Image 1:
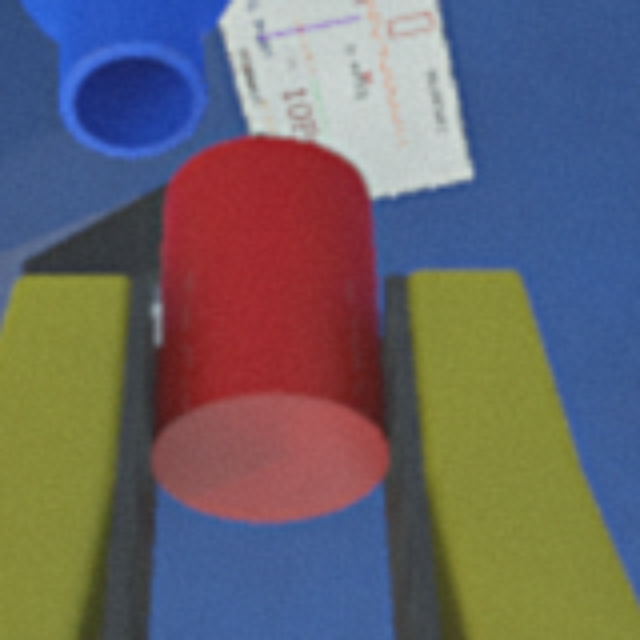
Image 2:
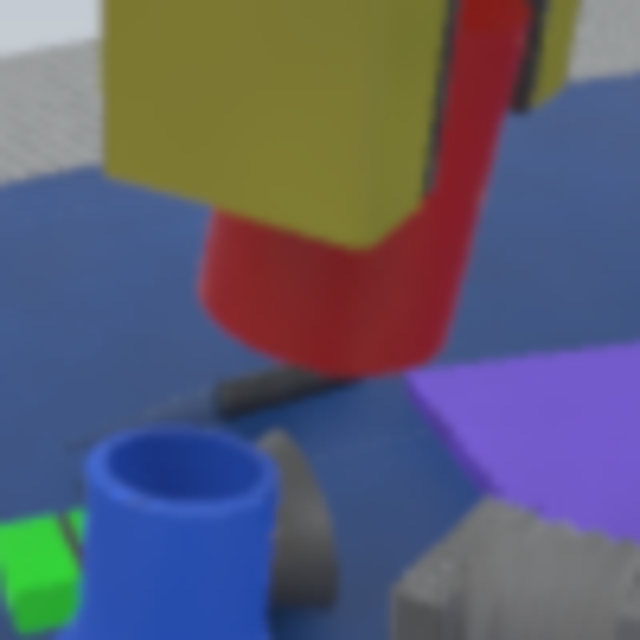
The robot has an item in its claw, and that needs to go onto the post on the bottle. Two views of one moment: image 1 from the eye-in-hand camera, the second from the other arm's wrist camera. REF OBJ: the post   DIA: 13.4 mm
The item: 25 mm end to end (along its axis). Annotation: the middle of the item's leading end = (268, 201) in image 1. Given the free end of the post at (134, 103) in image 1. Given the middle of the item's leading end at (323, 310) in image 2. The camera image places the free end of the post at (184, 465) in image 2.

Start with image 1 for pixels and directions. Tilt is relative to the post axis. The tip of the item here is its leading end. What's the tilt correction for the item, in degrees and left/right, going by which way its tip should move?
5° left
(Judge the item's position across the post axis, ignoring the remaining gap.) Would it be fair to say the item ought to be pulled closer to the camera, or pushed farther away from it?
pulled
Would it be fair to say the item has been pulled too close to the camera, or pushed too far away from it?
pushed
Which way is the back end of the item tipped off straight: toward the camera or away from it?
The back end is tipped away from the camera.
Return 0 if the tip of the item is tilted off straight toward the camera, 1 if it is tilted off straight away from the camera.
0
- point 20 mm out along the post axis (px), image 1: (139, 264)
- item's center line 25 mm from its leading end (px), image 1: (270, 459)
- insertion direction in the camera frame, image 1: [-0.12, -0.55, 0.83]
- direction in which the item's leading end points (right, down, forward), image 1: [-0.03, -0.65, 0.76]
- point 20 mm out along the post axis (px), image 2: (206, 190)
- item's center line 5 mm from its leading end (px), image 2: (336, 249)
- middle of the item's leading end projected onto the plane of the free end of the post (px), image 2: (309, 427)
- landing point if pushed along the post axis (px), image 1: (259, 131)
